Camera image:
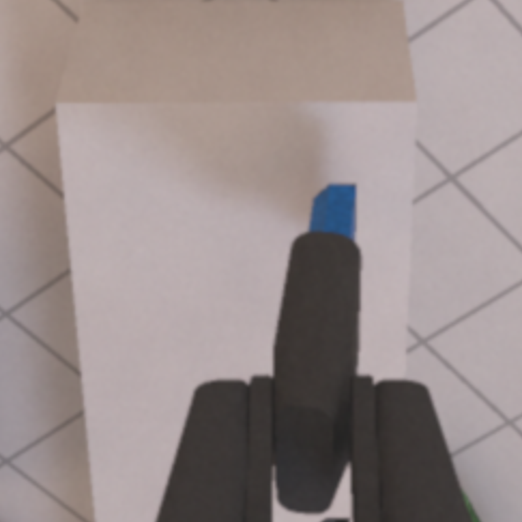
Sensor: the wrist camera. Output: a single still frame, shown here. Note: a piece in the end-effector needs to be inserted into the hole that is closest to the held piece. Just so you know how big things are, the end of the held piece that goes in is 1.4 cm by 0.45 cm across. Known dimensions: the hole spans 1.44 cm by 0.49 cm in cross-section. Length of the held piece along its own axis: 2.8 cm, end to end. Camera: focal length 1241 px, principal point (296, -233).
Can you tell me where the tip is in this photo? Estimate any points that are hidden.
(334, 235)
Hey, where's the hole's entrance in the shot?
(334, 234)
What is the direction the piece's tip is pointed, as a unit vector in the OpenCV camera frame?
[0.12, -0.36, 0.93]
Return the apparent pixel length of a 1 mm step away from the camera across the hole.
6.9
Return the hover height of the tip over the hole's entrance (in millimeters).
5.6 mm
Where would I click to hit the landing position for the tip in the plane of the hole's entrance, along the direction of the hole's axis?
(332, 198)
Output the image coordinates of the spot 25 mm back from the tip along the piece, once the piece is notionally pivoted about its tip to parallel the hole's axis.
(342, 444)
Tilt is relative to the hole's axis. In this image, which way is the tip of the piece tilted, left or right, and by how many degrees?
Right, 7 degrees
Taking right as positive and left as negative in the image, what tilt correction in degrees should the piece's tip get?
-7°
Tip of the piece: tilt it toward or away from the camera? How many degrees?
Toward, 2°
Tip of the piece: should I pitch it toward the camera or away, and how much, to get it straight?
Toward, 2°
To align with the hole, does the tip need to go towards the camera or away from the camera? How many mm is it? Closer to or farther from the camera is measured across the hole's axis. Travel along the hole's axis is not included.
Away, 5.1 mm
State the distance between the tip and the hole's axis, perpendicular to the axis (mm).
5.1 mm
